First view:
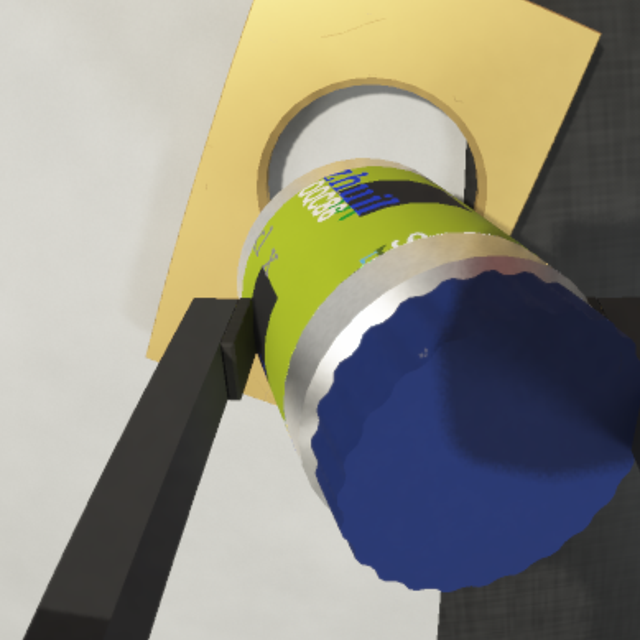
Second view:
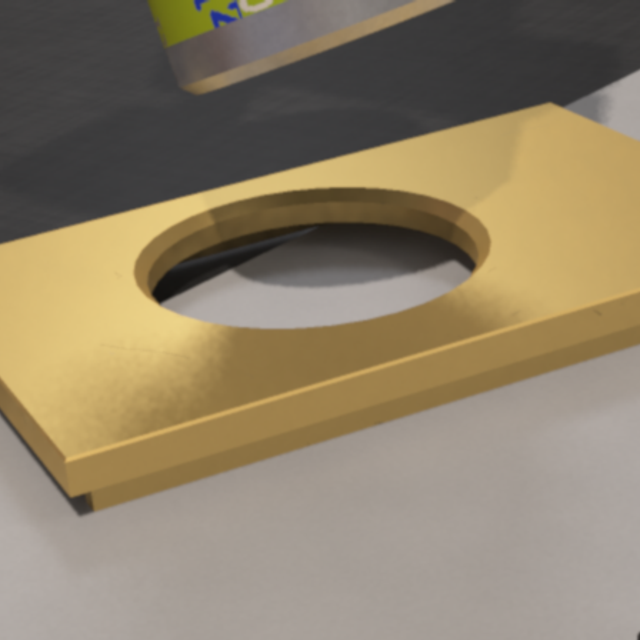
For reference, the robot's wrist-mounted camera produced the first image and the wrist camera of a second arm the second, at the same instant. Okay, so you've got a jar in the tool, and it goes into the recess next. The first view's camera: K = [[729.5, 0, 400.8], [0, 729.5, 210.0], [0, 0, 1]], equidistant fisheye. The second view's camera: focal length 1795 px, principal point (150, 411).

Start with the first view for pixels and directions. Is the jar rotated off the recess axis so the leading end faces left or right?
Left

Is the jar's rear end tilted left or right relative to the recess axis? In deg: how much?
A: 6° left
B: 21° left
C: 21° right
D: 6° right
C

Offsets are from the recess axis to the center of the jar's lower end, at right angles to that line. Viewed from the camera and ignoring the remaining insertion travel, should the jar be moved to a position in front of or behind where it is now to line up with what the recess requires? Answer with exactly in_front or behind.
in_front

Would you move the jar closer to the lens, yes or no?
Yes

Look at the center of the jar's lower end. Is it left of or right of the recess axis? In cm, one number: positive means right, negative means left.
-0.16
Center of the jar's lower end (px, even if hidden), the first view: (353, 270)
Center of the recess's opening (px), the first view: (371, 192)
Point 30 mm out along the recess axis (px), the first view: (365, 237)
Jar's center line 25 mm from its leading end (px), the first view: (395, 325)
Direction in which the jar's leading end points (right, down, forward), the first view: [-0.36, -0.32, 0.88]
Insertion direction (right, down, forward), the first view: [0.00, -0.33, 0.94]
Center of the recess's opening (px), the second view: (310, 251)
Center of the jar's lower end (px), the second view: (333, 43)
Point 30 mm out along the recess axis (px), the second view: (294, 71)
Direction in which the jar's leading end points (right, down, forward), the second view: [0.35, 0.92, 0.18]
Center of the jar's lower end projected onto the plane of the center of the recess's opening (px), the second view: (348, 241)
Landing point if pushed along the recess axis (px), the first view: (361, 217)

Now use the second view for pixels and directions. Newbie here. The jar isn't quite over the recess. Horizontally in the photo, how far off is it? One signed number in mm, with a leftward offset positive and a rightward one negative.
-6.3 mm

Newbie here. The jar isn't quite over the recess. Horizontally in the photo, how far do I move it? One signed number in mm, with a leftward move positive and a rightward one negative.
+6.3 mm
